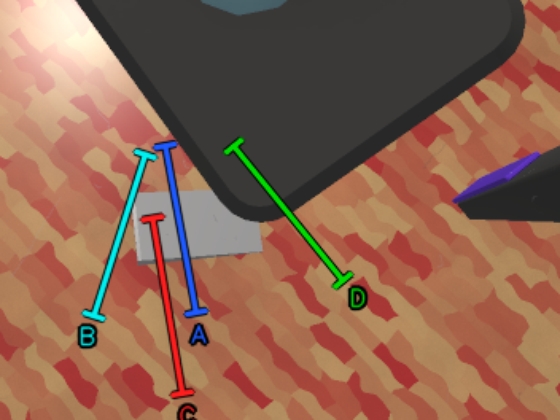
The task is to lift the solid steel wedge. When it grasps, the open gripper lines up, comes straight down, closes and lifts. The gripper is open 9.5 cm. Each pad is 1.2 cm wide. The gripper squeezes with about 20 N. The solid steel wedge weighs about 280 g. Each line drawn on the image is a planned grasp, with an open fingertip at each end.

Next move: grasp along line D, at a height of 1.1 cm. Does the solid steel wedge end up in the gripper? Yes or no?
No
